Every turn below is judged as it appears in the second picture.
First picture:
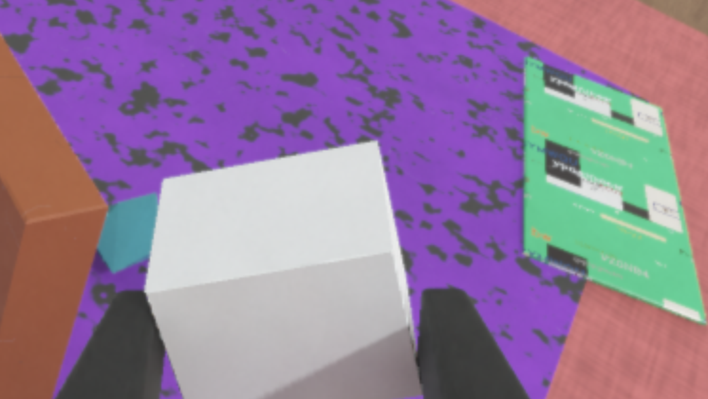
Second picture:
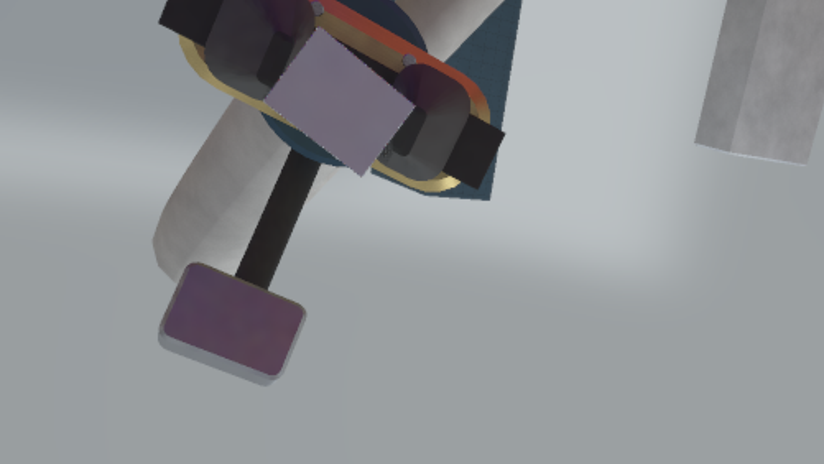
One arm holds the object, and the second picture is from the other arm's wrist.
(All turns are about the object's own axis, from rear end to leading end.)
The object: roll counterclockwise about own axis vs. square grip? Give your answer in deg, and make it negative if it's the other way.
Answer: -12
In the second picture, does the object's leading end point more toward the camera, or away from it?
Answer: toward
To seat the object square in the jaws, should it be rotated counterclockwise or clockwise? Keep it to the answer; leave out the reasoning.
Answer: counterclockwise
